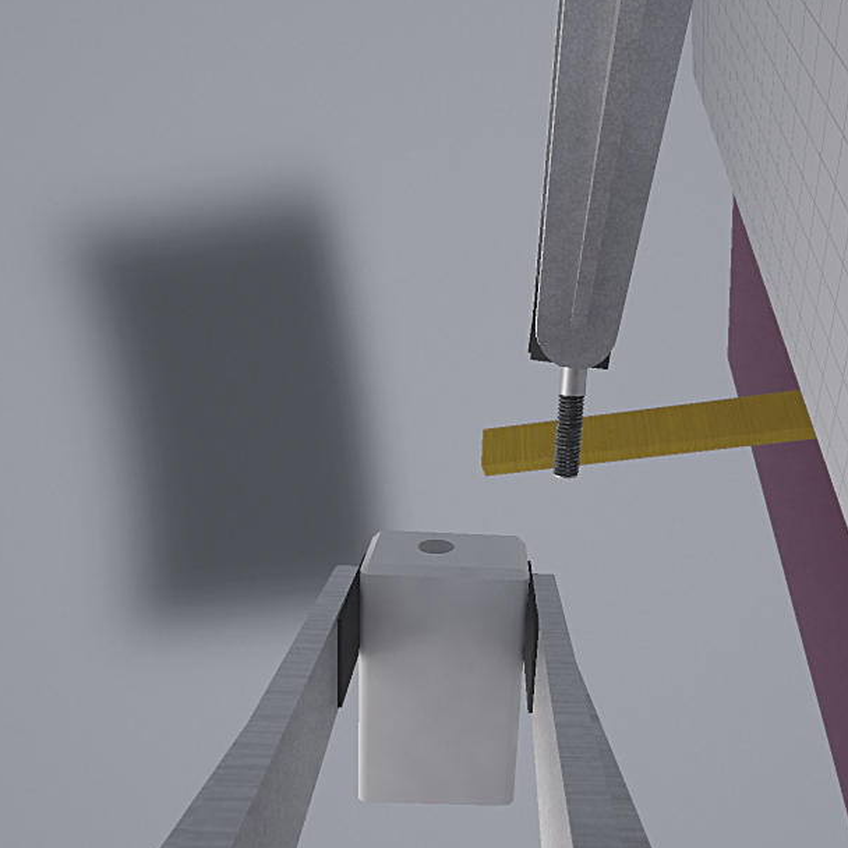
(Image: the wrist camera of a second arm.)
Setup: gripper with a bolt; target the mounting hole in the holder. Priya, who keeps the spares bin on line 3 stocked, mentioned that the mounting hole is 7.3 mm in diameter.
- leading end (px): (565, 475)

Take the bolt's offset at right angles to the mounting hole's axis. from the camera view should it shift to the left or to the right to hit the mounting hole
to the left

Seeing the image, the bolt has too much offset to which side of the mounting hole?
The right

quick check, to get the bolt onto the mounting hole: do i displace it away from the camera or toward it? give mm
toward the camera, 23 mm
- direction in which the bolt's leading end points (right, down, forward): [-0.06, 0.97, 0.25]
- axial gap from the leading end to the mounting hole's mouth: 9 mm
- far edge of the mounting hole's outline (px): (437, 539)
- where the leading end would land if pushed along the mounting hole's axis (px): (562, 514)
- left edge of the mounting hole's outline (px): (417, 545)
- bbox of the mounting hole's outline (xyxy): [417, 539, 454, 553]

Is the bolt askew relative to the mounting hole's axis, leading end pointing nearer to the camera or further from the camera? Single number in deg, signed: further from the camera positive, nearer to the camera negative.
0
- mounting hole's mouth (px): (435, 546)
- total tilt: 0 degrees
